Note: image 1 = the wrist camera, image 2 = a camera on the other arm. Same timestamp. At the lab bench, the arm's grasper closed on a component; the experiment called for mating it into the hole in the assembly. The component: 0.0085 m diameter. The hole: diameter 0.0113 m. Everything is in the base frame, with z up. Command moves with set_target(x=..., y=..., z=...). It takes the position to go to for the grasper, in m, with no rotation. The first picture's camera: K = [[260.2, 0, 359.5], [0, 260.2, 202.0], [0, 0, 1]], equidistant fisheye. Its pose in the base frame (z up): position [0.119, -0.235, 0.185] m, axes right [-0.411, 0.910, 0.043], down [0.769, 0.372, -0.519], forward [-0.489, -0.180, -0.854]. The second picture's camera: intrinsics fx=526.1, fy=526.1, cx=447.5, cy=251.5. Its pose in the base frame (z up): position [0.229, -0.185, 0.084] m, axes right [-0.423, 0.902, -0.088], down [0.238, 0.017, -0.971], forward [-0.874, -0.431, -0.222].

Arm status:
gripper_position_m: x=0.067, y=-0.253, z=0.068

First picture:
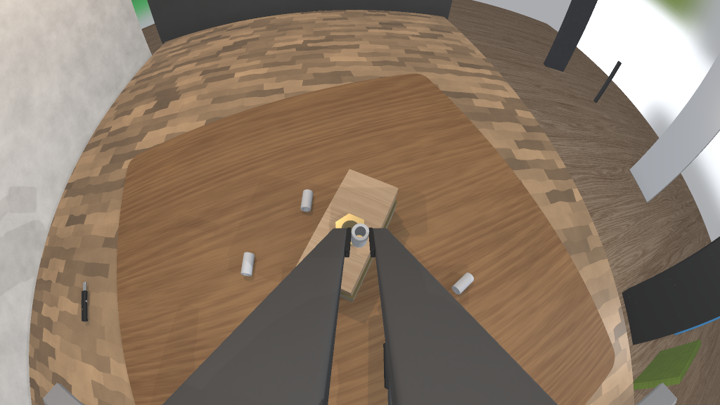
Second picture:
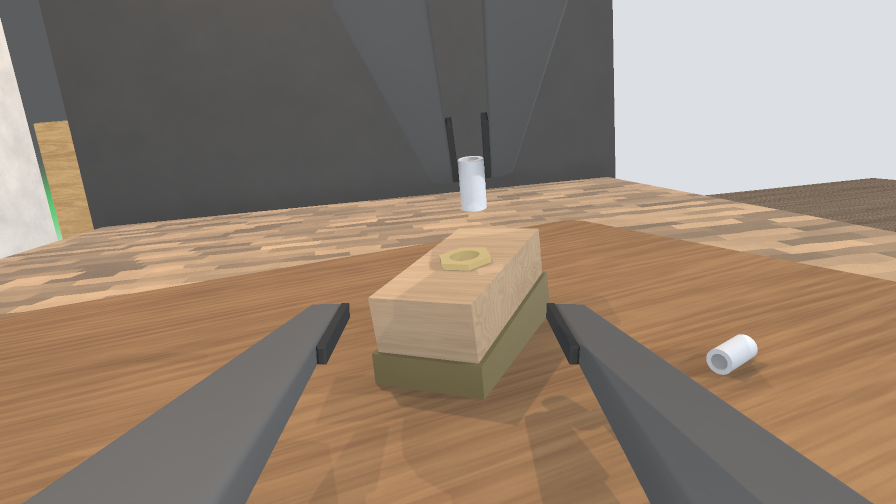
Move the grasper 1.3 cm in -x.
set_target(x=0.054, y=-0.253, z=0.068)
